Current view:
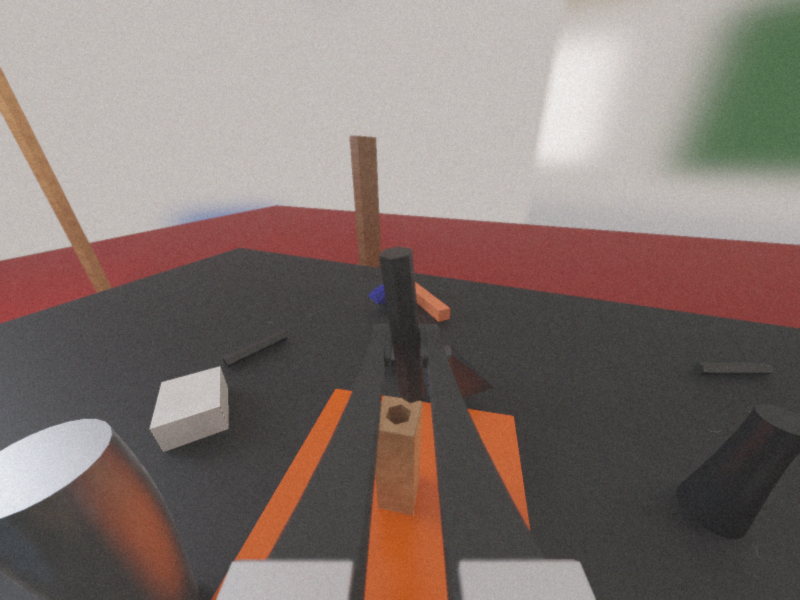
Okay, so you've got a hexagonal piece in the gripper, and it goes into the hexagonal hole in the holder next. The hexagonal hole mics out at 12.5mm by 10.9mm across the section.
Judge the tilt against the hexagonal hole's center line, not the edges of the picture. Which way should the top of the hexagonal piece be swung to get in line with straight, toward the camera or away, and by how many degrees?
Away from the camera, 3°

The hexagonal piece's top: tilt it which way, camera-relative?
Away from the camera.

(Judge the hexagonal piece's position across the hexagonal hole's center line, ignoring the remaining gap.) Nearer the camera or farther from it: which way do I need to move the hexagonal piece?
Farther from it.

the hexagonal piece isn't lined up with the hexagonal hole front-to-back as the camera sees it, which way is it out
forward, toward the camera

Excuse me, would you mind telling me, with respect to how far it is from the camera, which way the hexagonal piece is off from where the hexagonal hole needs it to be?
Too near the camera

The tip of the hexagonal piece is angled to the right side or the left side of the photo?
It is angled to the right side.

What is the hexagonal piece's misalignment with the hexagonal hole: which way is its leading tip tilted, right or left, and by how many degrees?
Right, 5 degrees

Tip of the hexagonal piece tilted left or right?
Right

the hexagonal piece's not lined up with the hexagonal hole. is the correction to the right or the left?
to the left

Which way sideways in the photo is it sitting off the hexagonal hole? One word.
right
